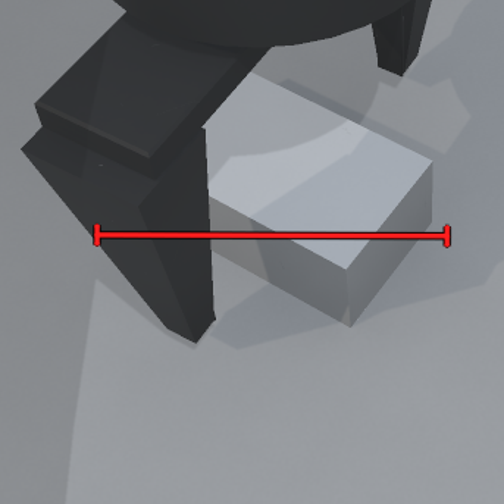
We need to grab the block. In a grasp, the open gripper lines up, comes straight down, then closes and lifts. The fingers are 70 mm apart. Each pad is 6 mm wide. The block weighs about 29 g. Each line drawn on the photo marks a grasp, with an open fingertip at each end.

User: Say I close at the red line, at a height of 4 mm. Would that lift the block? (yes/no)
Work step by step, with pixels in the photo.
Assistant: Open fingertips: [97, 234] and [447, 236]
Way in: clear.
The fingers overlap it by 16 mm from their tips.
They meet a corner or a slope.
That's too steep for friction to hold.
Answer: no
